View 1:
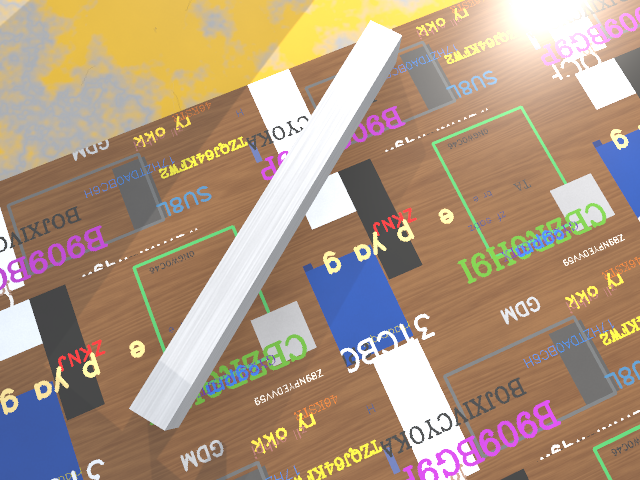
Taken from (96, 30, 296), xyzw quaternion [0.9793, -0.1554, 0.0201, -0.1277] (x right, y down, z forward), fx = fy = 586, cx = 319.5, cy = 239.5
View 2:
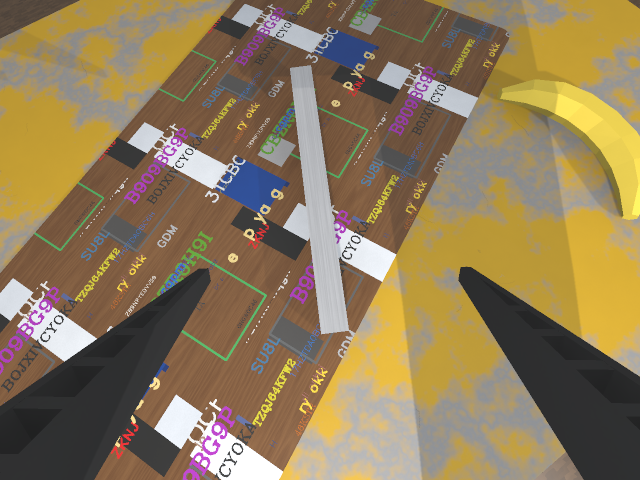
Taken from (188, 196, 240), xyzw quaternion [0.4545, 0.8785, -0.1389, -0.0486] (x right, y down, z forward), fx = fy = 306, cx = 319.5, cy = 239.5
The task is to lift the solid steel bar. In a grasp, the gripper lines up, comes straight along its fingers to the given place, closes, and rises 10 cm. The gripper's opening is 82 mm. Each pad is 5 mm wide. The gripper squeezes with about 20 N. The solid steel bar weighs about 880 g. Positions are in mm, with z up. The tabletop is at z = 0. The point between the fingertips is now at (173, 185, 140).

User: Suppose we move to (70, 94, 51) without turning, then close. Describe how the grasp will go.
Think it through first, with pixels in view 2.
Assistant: Open fingertips: (256, 114) and (367, 111)
Their height above the table: 51 mm
Way in: clear.
Between the pads: nothing. They close 30 mm short of it.
Answer: The fingers miss it, and close on air.
